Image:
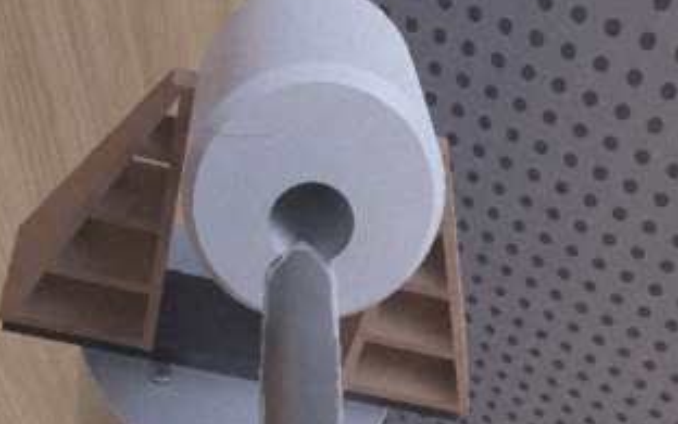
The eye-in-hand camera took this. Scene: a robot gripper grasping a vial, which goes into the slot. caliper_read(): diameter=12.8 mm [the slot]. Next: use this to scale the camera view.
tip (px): [300, 248]
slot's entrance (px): [311, 225]
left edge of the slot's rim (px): [267, 228]
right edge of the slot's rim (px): [354, 221]
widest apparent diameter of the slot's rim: 87 px
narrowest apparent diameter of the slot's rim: 82 px
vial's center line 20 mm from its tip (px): [300, 334]
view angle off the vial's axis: 30°
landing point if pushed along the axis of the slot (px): [298, 213]
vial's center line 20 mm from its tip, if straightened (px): [304, 330]

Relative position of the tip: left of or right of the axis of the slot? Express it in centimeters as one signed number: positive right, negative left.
-0.18

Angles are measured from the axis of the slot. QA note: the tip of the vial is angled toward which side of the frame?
Right

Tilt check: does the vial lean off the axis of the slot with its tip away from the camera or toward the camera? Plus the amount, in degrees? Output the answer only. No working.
1° toward

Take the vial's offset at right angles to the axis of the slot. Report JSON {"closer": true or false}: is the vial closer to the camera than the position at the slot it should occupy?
{"closer": true}

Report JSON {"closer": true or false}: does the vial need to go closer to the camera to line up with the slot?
{"closer": false}
